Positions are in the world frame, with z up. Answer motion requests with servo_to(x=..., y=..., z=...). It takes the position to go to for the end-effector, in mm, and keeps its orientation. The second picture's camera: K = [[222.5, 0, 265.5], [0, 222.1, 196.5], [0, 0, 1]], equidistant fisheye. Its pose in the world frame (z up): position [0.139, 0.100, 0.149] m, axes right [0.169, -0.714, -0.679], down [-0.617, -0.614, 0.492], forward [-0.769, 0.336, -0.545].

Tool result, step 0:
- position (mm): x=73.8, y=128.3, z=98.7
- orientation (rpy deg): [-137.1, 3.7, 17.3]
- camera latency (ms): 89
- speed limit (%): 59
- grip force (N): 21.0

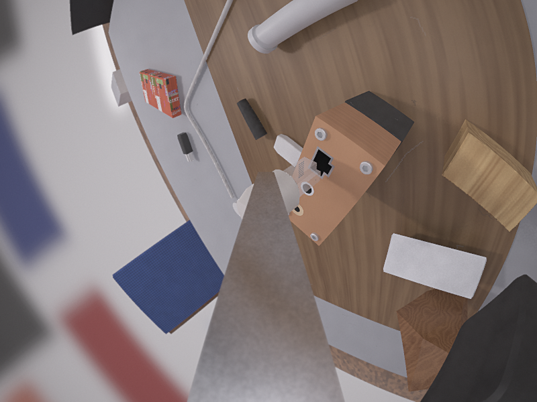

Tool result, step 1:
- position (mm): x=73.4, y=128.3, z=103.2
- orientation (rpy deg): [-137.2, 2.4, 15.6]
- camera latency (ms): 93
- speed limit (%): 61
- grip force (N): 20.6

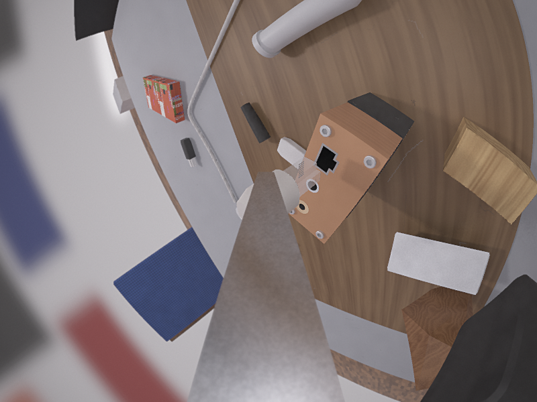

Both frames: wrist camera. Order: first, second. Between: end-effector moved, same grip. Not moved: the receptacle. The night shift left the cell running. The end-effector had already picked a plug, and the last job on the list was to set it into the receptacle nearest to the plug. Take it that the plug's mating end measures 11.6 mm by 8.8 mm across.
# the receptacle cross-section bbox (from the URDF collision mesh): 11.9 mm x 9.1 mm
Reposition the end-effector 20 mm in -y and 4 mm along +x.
servo_to(x=77.4, y=108.3, z=103.2)
